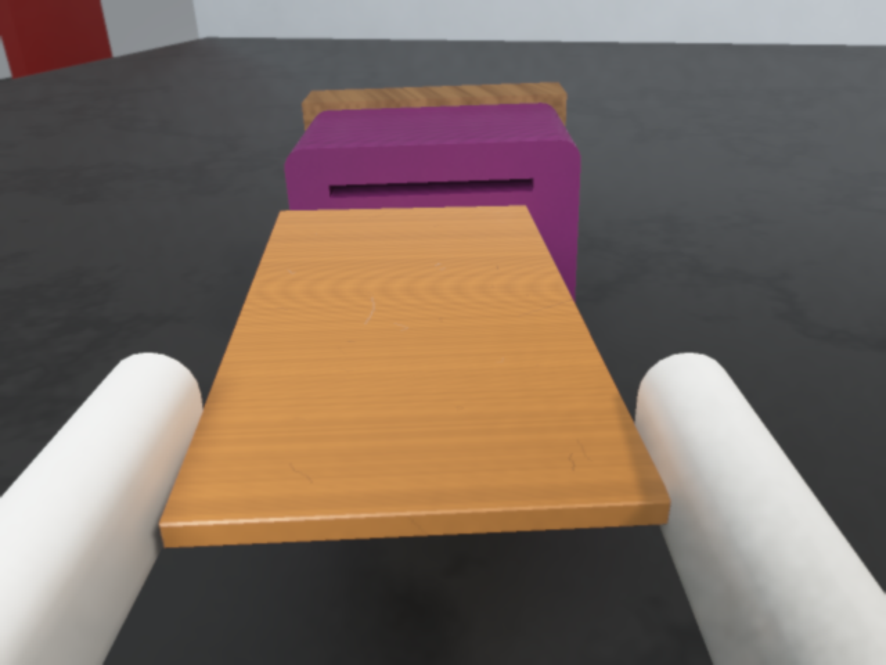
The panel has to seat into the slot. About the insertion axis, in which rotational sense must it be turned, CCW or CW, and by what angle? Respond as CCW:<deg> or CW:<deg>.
CCW:2

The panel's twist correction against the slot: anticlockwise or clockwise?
The twist correction is anticlockwise.

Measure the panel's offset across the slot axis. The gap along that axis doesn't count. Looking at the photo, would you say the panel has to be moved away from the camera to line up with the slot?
Yes

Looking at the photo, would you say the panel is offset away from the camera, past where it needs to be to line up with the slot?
No

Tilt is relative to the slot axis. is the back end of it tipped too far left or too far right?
right

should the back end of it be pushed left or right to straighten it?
left

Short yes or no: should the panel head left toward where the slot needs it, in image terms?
No

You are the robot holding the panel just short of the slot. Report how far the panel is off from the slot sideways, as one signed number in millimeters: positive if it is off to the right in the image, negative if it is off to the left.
-5.3 mm

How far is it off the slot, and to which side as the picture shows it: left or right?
5.3 mm to the left
